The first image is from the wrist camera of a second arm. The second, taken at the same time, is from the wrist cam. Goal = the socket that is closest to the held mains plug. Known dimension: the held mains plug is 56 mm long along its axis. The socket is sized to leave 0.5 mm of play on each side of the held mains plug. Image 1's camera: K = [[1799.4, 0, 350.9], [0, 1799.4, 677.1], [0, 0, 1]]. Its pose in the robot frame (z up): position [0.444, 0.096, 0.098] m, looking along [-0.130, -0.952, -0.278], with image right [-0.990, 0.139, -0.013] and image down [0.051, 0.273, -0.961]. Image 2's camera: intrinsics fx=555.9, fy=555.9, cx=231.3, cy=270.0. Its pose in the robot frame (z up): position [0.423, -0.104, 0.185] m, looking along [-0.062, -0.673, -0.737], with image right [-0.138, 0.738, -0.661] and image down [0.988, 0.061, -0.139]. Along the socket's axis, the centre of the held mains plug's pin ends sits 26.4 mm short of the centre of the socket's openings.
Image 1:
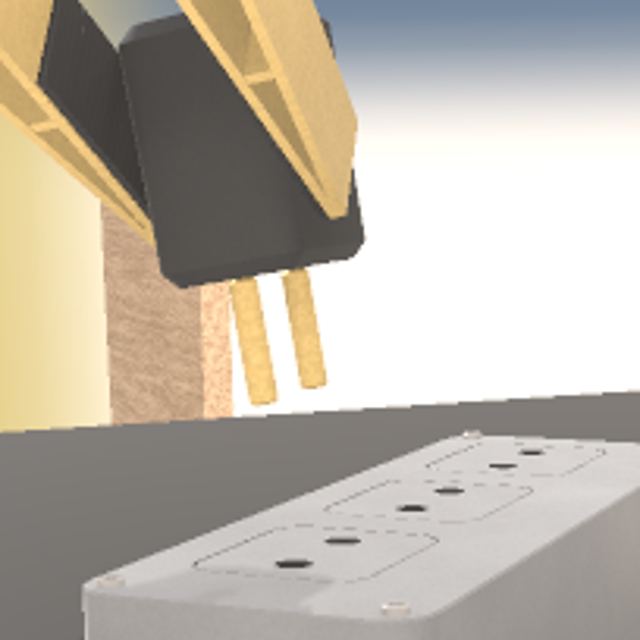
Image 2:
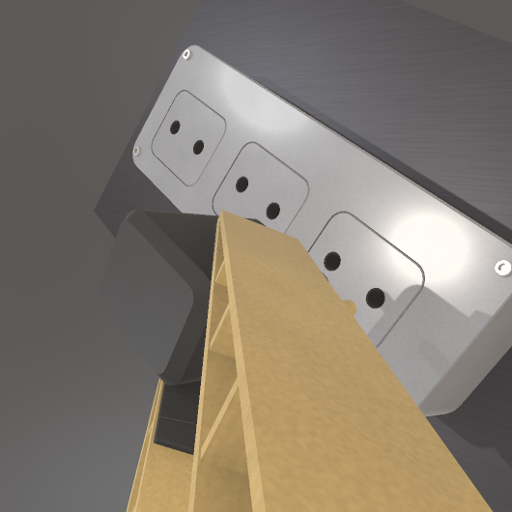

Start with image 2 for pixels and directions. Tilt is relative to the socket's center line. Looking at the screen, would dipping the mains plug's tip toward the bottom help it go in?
Yes
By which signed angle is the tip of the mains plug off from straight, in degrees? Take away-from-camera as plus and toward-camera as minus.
-3.1°
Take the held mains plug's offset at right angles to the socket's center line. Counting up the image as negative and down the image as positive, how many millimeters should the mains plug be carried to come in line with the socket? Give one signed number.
-4 mm
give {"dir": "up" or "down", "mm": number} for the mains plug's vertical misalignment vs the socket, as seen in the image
{"dir": "down", "mm": 4}
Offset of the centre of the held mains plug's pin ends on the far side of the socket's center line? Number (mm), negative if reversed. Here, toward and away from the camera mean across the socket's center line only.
-8
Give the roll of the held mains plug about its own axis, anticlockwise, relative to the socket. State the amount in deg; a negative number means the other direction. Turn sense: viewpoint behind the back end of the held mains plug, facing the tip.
1.7
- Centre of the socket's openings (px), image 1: [319, 552]
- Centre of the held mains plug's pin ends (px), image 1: [290, 395]
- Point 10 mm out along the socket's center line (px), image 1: [317, 491]
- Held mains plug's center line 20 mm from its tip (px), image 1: [267, 265]
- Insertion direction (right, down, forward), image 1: [0.01, 0.96, 0.28]
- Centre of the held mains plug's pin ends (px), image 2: [324, 286]
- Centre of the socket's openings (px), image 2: [353, 279]
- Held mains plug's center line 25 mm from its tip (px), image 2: [256, 289]
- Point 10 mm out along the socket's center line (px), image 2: [335, 274]
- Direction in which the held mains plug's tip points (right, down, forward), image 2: [0.73, -0.01, 0.69]
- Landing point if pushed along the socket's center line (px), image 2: [372, 297]
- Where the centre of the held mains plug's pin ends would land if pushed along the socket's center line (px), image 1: [294, 562]
